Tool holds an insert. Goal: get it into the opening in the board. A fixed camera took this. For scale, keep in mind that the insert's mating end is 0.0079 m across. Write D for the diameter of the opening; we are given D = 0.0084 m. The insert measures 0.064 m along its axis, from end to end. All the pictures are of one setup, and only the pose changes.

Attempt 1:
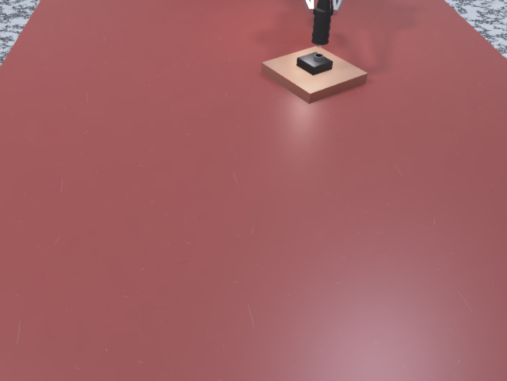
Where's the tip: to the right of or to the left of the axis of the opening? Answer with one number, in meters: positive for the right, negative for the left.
-0.0005
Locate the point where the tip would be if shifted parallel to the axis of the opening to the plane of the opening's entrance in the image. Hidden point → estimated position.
x=318, y=56

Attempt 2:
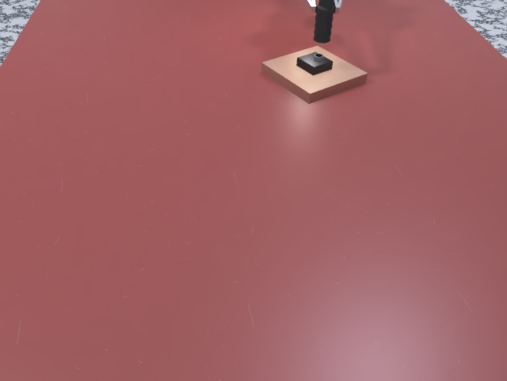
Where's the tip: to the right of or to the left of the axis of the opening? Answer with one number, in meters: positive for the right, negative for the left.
0.0013
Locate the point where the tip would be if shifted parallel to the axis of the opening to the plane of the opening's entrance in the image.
x=319, y=57
